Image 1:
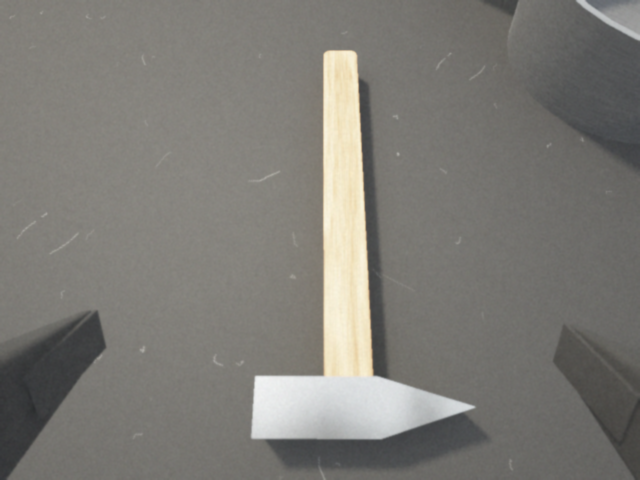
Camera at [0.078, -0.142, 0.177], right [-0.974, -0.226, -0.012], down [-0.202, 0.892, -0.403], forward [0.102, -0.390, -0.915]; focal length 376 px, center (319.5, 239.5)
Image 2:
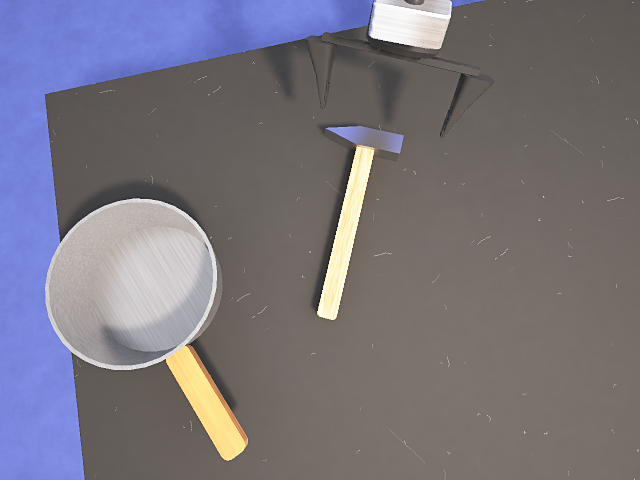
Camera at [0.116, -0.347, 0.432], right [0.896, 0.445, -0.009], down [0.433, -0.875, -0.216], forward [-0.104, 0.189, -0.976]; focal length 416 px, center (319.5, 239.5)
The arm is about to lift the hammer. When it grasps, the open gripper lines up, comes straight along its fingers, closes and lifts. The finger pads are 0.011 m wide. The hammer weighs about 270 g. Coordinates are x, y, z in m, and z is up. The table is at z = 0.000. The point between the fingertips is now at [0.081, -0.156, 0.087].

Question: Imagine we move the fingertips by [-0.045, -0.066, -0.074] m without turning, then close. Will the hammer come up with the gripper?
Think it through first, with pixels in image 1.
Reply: Open fingertips: [337, 241] and [565, 247]
Their height above the table: 0.013 m
Way in: a finger hits the hammer at [335, 259].
Answer: No
